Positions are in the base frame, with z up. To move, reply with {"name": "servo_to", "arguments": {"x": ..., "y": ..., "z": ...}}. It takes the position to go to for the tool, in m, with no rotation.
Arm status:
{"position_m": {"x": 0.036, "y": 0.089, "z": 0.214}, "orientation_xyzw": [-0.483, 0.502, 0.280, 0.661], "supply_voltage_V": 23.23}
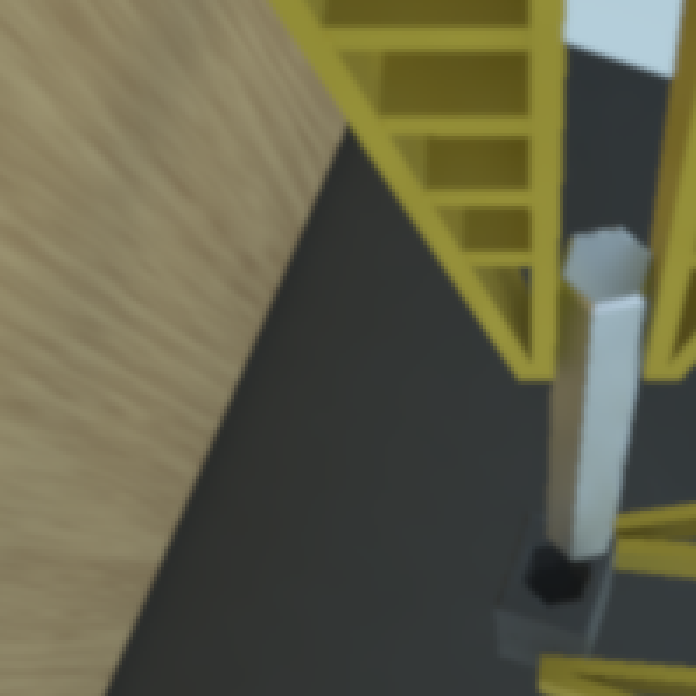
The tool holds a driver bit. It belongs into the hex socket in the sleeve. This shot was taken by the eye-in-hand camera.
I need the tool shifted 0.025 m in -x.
{"name": "servo_to", "arguments": {"x": 0.011, "y": 0.089, "z": 0.214}}
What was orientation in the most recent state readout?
[-0.483, 0.502, 0.280, 0.661]
